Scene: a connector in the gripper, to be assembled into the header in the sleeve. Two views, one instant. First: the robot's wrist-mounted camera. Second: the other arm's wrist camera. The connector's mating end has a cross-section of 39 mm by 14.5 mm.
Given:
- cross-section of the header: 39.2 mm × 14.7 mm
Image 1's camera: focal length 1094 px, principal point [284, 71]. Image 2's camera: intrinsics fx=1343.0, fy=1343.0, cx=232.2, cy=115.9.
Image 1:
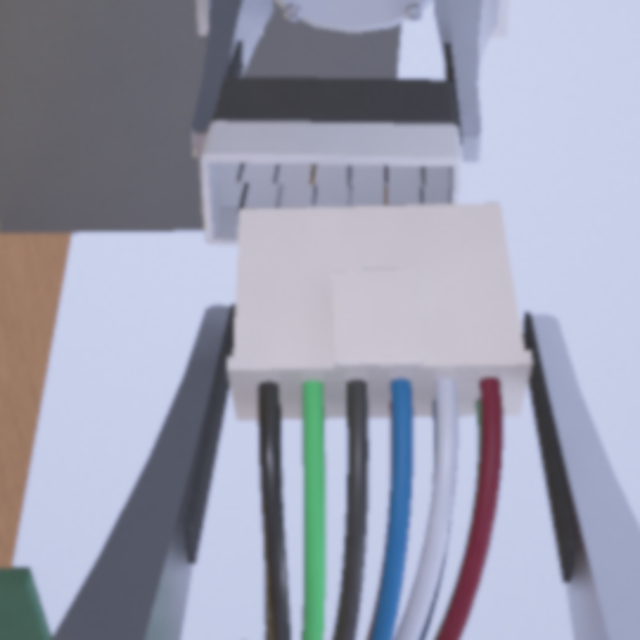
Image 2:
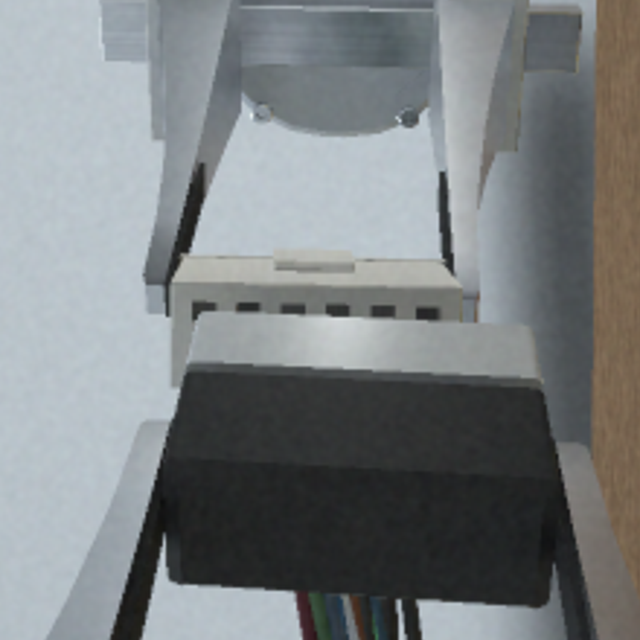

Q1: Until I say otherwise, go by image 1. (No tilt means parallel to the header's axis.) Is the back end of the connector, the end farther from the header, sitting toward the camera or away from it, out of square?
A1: Away from it
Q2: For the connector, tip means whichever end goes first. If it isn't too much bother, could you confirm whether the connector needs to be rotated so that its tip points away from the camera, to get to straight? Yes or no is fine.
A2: Yes
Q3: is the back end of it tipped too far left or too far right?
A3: right
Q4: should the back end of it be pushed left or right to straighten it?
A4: left
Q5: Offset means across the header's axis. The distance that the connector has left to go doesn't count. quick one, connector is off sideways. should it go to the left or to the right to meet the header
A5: to the left
